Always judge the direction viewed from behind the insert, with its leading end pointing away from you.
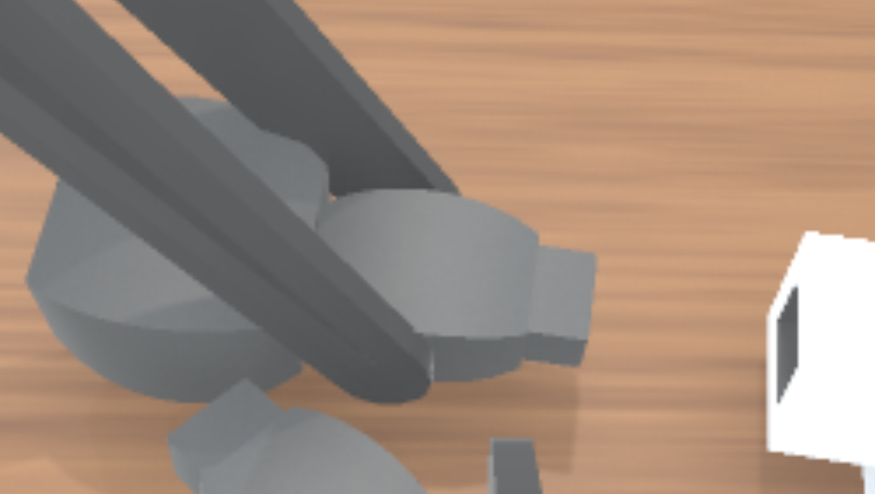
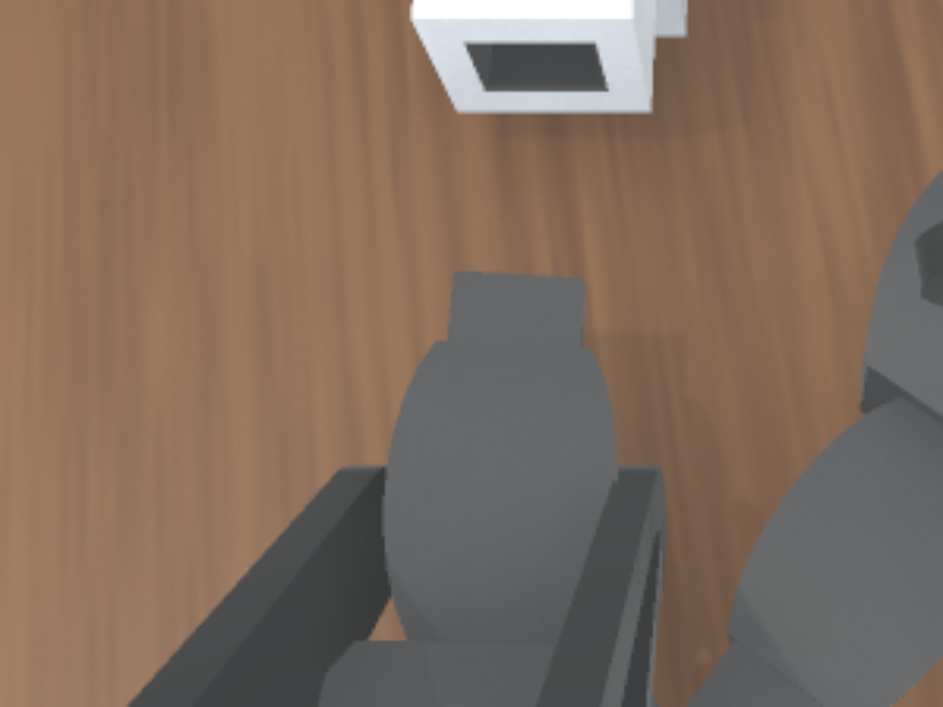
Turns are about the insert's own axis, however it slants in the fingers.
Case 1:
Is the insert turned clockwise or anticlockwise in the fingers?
Clockwise

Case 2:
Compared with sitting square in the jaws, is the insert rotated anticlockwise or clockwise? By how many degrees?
10° clockwise
